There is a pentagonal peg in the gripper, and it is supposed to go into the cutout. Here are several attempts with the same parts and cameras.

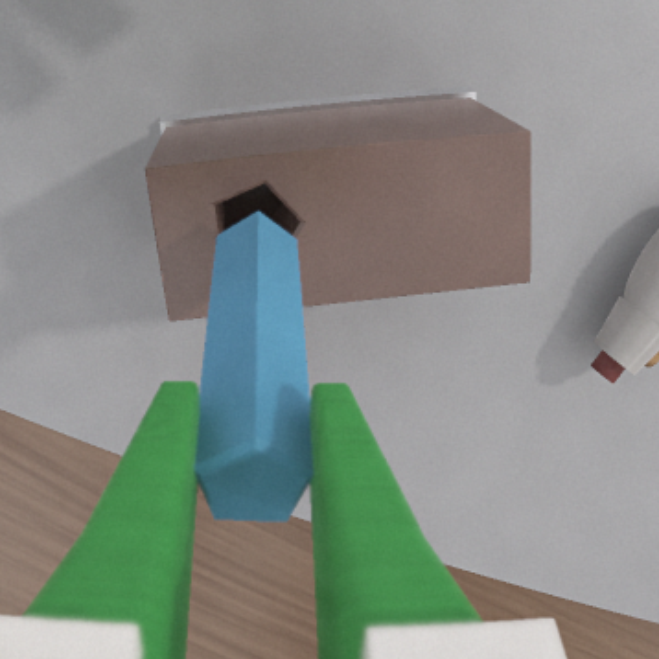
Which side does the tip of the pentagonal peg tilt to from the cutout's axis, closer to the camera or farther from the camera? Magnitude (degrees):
7.7 degrees closer

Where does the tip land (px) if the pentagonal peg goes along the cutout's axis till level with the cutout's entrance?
(255, 232)

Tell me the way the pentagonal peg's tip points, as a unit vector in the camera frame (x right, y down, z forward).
[0.00, -0.52, 0.86]

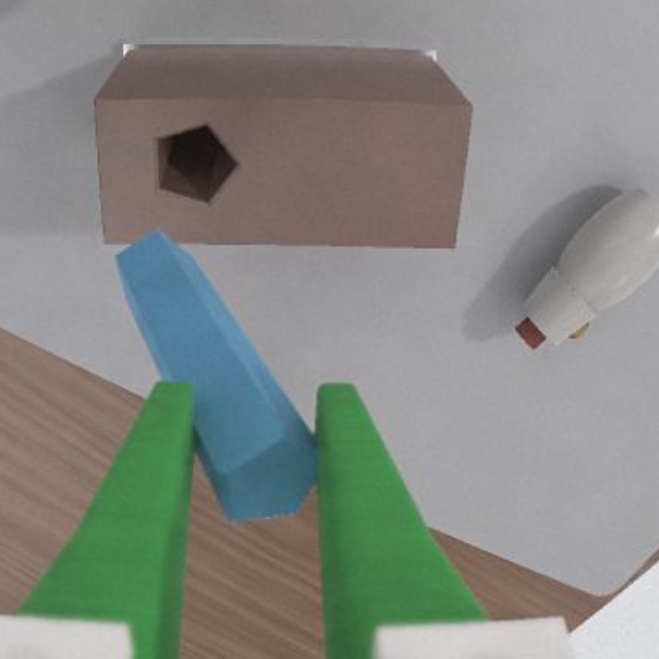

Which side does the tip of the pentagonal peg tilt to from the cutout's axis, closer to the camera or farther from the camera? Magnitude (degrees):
7.9 degrees farther

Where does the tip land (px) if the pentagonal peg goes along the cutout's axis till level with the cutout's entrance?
(164, 214)

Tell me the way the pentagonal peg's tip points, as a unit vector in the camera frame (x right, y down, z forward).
[-0.34, -0.45, 0.83]

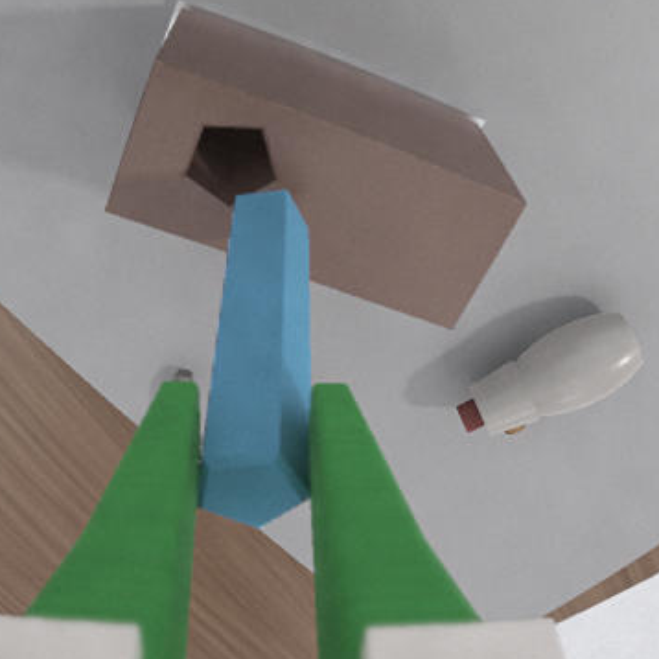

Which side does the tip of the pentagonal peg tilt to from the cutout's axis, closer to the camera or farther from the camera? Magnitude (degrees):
3.6 degrees closer

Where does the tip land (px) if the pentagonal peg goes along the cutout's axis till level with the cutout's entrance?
(267, 203)

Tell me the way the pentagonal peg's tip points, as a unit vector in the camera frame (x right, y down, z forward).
[0.03, -0.60, 0.80]

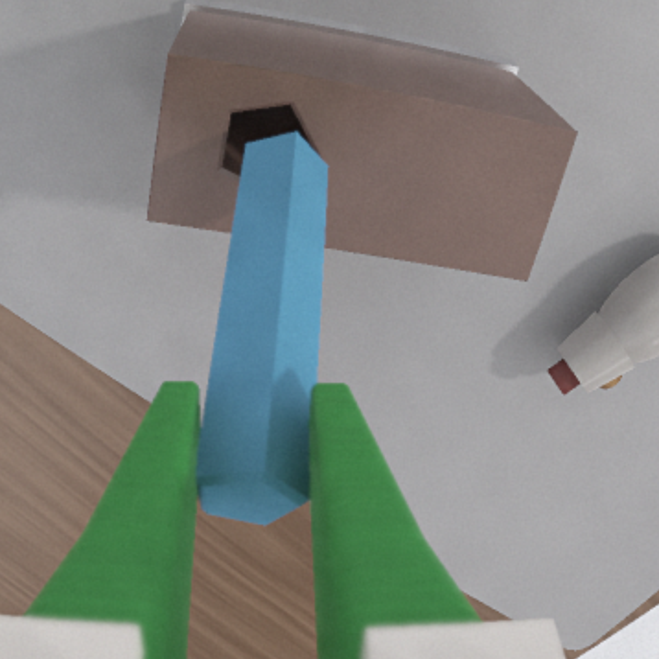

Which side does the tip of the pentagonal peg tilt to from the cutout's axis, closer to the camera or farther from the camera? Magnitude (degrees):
19.3 degrees closer

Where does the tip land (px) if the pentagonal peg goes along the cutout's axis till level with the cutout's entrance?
(283, 151)

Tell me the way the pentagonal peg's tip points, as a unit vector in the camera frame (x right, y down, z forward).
[0.08, -0.77, 0.63]
